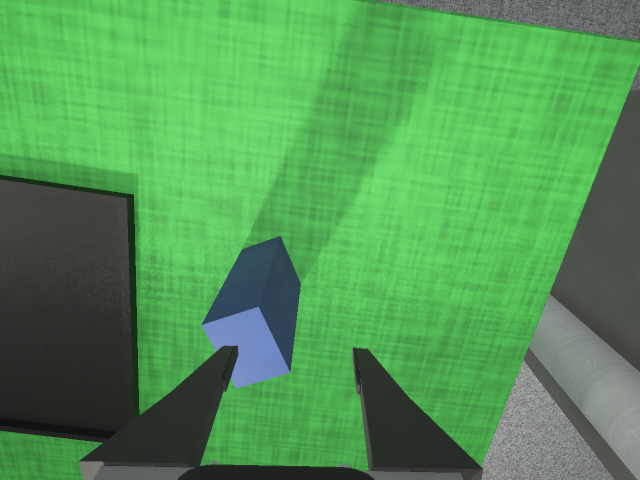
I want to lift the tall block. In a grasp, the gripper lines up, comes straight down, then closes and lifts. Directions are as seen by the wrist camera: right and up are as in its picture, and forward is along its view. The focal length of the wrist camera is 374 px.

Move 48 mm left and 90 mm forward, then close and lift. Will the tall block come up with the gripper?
No.

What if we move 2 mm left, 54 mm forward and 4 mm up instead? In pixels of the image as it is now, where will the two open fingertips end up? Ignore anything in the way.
(256, 314) and (341, 316)

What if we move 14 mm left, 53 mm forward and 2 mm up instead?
(234, 320) and (320, 321)

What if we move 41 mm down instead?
(238, 444) and (352, 446)

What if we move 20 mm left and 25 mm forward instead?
(209, 334) and (308, 336)

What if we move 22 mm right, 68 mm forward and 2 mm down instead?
(299, 319) and (379, 321)

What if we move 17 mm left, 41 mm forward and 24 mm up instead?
(222, 282) and (313, 283)

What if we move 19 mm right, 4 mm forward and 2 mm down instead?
(283, 351) and (395, 353)

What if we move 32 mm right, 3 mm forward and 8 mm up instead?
(314, 328) and (426, 330)
